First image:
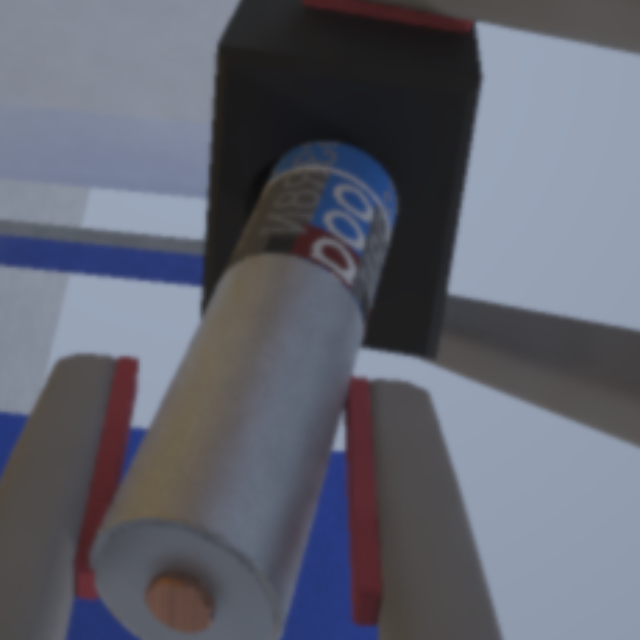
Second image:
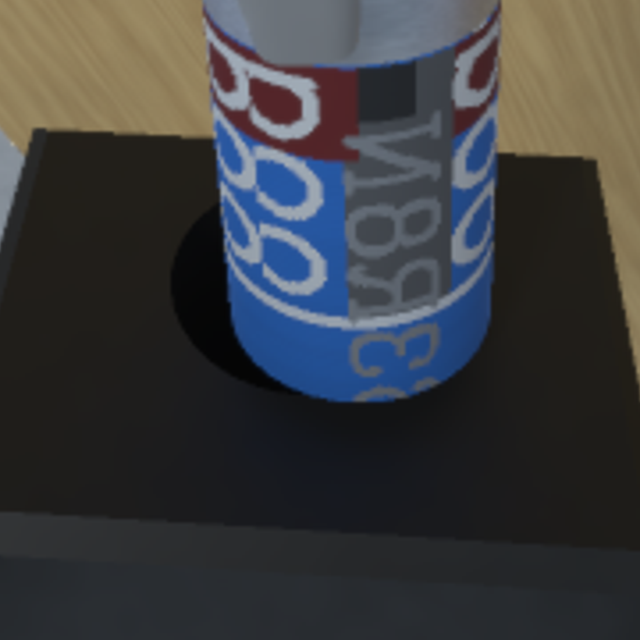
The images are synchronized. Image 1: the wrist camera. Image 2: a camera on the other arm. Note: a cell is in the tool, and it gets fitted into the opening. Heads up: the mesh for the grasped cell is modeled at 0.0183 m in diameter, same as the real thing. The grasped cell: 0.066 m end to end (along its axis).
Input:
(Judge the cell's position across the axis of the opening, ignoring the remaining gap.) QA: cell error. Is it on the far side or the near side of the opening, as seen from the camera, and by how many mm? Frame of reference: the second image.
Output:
Near side, 2.9 mm
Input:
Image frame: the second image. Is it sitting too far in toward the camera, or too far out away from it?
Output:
Too far in toward the camera
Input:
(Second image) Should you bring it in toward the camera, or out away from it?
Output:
Out away from it
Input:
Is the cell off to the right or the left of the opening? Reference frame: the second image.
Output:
It's off to the right.
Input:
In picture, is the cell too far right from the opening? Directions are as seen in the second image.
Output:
Yes
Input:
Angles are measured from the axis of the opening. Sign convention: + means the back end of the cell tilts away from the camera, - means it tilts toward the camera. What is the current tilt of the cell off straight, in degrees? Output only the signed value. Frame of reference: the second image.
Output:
+6
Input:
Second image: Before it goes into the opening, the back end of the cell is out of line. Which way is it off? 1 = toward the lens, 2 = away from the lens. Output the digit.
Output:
2
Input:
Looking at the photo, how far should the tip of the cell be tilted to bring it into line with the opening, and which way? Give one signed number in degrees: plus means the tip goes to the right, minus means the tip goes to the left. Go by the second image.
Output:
-5°
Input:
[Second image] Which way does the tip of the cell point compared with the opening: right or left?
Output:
Right
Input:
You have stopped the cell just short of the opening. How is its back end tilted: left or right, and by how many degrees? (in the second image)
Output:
Left, 5°
